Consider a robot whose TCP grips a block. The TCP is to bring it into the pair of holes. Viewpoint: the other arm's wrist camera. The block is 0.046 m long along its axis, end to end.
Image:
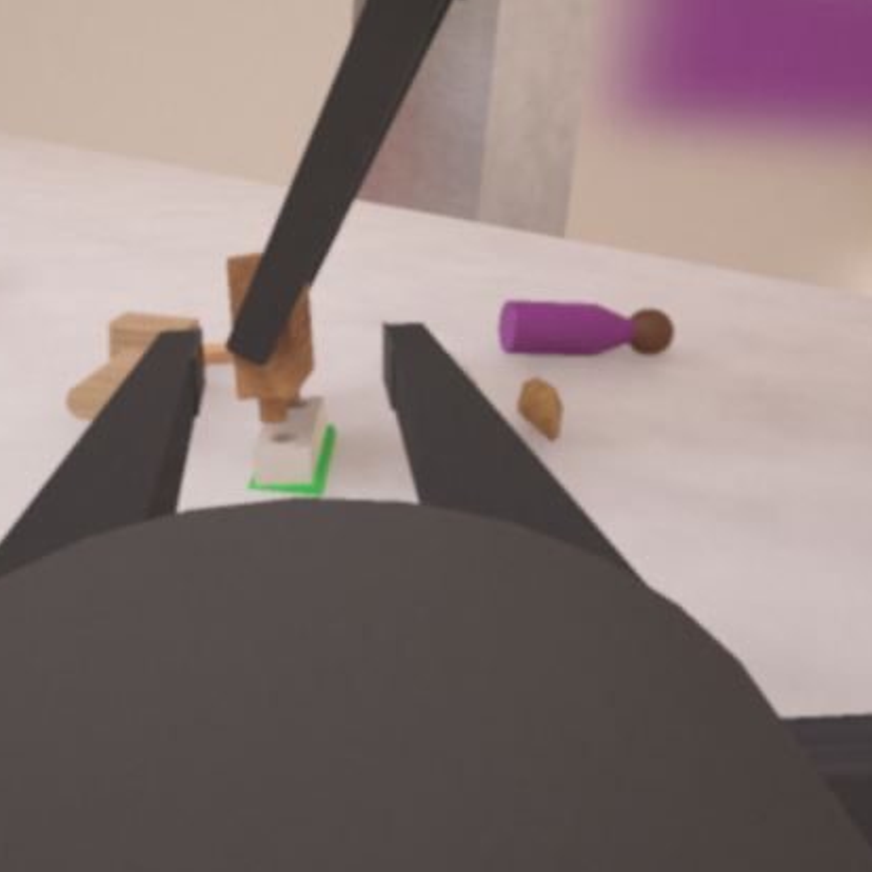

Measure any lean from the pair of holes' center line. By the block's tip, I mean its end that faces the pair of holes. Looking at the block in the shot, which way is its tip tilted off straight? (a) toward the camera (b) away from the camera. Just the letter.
a
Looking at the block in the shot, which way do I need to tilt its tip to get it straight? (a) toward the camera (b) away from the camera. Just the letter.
b
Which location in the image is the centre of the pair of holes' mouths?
(290, 420)
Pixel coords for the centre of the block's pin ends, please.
(281, 411)
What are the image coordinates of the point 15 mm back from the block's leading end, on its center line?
(277, 360)
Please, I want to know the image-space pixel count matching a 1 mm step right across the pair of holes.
3.4
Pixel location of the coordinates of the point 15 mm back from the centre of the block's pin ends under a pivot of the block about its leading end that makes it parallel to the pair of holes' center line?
(276, 361)
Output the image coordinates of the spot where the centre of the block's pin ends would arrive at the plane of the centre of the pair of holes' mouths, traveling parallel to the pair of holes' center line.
(282, 423)
